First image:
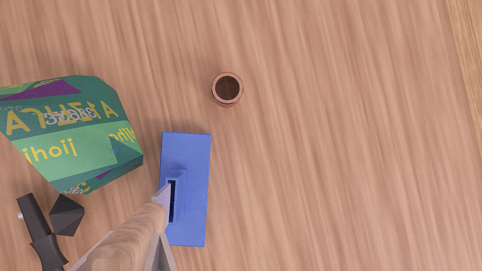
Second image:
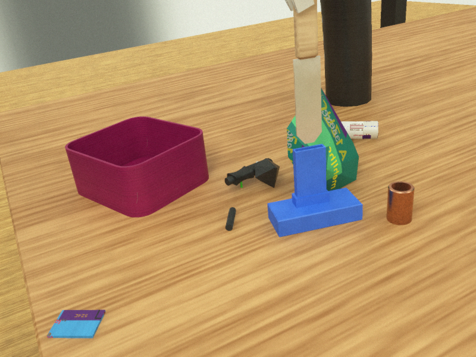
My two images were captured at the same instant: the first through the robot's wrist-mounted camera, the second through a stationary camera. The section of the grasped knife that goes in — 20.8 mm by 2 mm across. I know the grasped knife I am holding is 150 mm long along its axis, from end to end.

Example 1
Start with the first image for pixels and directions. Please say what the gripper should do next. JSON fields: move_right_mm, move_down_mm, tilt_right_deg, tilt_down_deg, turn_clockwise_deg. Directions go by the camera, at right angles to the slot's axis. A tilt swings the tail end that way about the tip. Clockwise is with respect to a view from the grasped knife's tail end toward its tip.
{"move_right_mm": 0.2, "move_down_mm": 0.5, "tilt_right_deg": 0, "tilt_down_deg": 0, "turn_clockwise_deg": 0}
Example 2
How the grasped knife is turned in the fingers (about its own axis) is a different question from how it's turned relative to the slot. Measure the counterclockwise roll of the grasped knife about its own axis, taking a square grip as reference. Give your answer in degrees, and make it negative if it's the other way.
0
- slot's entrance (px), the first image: (170, 201)
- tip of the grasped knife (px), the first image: (169, 201)
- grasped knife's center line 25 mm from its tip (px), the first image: (164, 207)
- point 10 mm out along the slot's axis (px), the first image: (168, 203)
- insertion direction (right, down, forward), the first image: [-0.05, 0.01, 1.00]
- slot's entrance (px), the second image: (309, 147)
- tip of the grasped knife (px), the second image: (309, 142)
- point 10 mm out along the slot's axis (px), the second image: (308, 136)
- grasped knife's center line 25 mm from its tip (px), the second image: (308, 113)
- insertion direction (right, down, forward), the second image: [0.10, 0.89, 0.45]
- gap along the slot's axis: 4.2 mm
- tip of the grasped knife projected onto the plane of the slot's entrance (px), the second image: (309, 147)
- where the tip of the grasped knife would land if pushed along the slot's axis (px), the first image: (169, 200)
